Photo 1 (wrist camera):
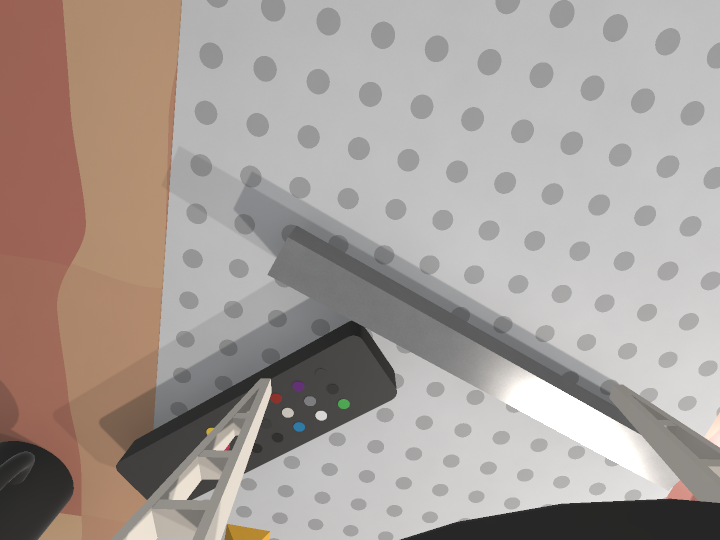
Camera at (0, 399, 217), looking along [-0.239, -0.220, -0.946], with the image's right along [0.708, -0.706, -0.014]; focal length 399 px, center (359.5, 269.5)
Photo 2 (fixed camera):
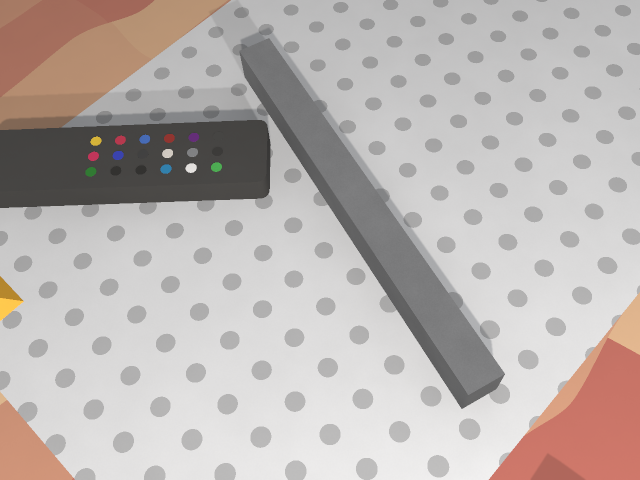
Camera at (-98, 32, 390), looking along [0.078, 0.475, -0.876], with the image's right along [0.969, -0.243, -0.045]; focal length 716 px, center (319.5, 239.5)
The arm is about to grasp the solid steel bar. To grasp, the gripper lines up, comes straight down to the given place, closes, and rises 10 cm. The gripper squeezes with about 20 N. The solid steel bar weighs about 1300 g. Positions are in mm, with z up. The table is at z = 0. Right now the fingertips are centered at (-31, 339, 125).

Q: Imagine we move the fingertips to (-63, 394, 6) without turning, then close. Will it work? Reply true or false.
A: false

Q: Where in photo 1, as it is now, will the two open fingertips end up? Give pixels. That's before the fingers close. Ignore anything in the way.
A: (204, 226) and (373, 228)

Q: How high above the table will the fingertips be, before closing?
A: 6 mm

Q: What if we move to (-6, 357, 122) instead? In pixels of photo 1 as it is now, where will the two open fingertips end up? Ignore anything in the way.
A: (285, 271) and (648, 276)

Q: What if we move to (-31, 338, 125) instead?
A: (272, 387) and (612, 392)

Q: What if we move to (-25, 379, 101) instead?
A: (202, 242) and (505, 246)
